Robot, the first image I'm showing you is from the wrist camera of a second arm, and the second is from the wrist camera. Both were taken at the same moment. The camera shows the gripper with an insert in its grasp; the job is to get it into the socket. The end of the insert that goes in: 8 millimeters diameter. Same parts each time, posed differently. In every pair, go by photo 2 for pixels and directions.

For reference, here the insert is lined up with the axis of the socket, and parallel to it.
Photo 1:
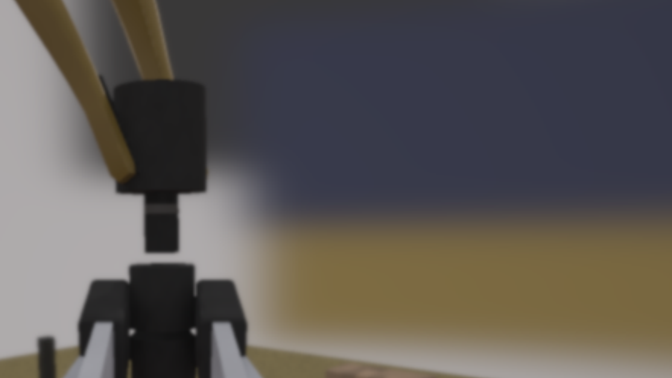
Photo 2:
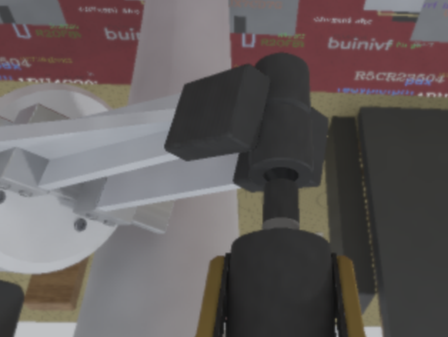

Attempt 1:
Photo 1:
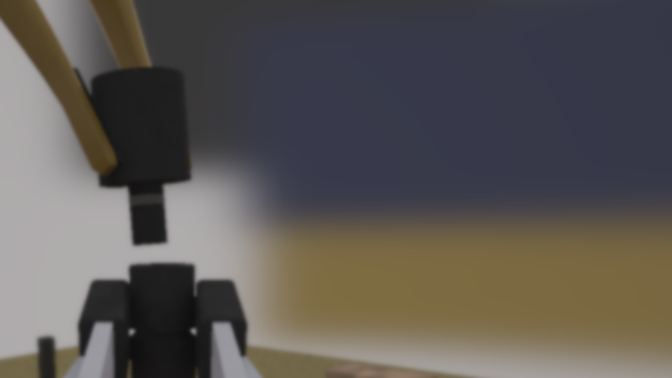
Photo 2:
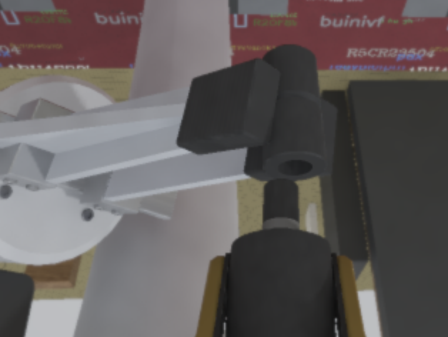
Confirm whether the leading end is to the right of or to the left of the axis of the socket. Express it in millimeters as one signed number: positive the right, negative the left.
-3.4

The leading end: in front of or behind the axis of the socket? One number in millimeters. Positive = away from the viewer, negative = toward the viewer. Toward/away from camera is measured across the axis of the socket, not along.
-0.6

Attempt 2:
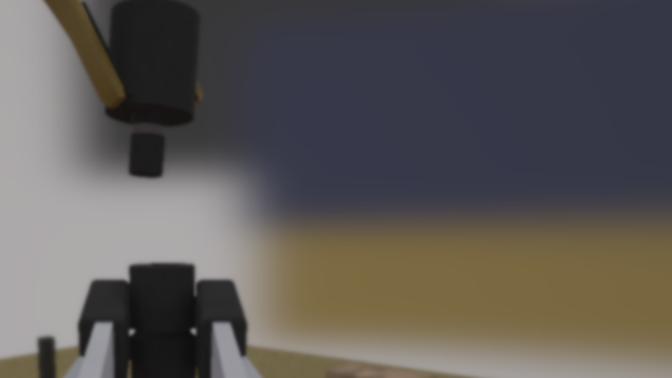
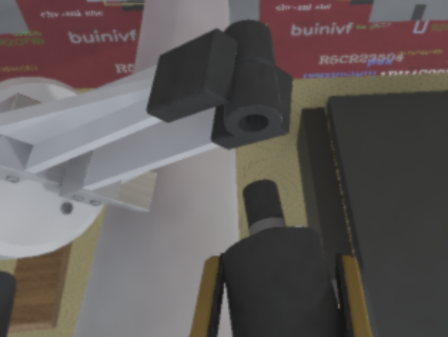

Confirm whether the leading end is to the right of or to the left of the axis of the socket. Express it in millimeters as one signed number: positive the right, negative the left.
0.2

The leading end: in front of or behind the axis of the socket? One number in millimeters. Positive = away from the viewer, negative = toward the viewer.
-4.9

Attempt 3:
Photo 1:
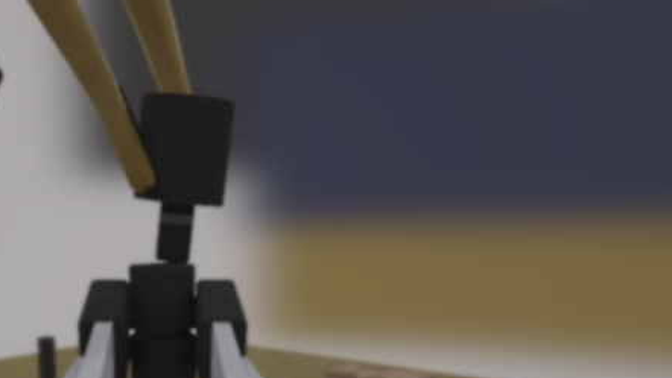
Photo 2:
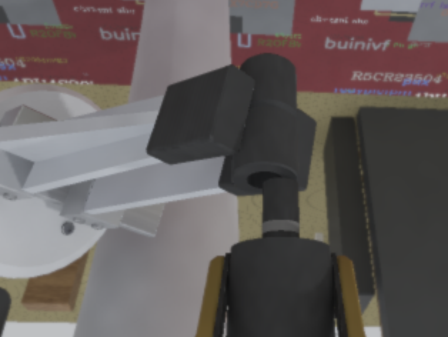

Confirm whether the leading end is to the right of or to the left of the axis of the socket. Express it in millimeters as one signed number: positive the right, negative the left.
3.5

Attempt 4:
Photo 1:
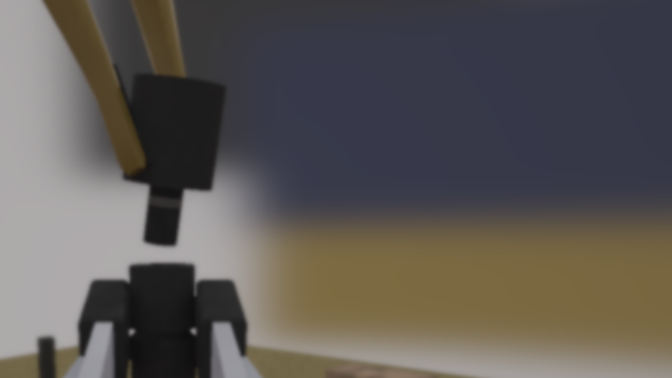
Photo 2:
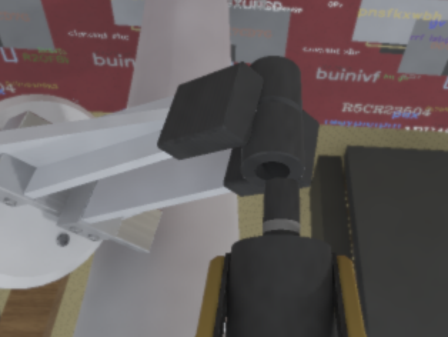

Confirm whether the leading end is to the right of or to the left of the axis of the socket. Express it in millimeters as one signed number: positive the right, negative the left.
2.2

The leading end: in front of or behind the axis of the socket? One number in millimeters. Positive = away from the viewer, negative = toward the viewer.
-2.4
